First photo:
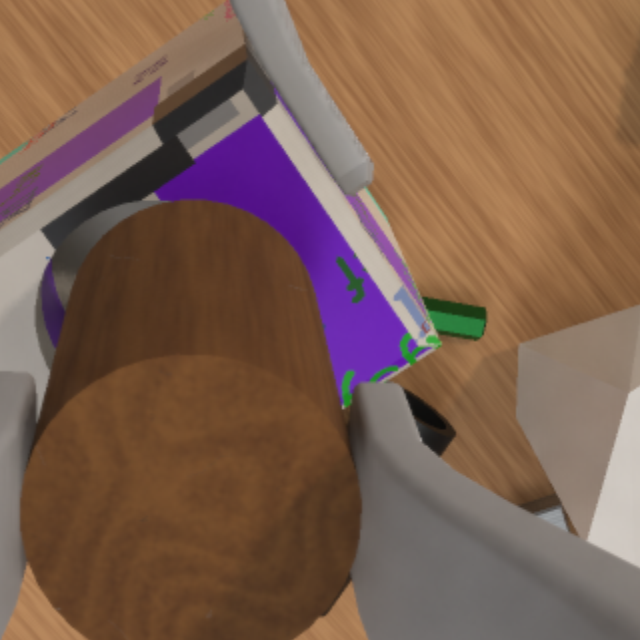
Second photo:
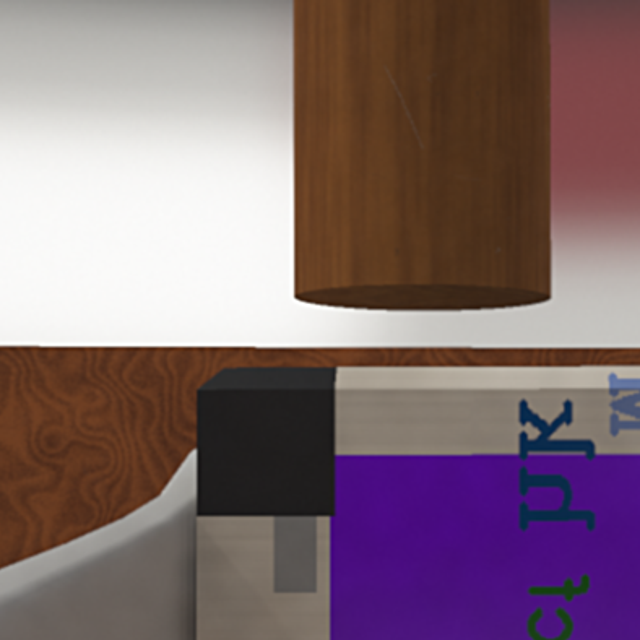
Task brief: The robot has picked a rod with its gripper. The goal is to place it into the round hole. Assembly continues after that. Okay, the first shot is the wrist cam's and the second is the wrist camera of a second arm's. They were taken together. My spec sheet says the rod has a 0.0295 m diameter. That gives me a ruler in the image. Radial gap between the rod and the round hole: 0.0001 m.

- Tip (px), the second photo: (422, 298)
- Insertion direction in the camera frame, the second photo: [0.00, 1.00, -0.03]
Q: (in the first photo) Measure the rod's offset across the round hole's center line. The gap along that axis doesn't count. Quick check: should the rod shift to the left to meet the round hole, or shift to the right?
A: It should shift to the left.
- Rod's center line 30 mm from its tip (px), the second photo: (422, 39)
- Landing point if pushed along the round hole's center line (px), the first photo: (193, 301)
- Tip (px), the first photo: (193, 322)
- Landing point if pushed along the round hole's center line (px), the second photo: (422, 375)
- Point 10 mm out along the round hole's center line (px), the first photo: (154, 343)
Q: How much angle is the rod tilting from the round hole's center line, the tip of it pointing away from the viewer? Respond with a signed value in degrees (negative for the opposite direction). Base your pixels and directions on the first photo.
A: 0
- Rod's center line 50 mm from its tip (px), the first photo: (191, 485)
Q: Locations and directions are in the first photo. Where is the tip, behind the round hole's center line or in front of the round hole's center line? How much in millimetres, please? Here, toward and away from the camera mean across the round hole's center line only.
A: In front, 2 mm
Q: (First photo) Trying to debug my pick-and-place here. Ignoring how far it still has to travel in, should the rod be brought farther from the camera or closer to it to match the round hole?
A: Farther
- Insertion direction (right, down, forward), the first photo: [-0.01, -0.31, 0.95]
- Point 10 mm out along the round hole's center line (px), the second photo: (466, 288)
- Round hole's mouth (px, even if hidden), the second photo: (466, 375)
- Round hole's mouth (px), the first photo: (156, 318)
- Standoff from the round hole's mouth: 9 mm
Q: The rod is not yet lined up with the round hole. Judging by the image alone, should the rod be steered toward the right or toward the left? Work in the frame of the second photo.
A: Toward the right
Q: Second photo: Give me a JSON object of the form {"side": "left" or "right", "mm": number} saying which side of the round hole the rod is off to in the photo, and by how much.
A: {"side": "left", "mm": 5}
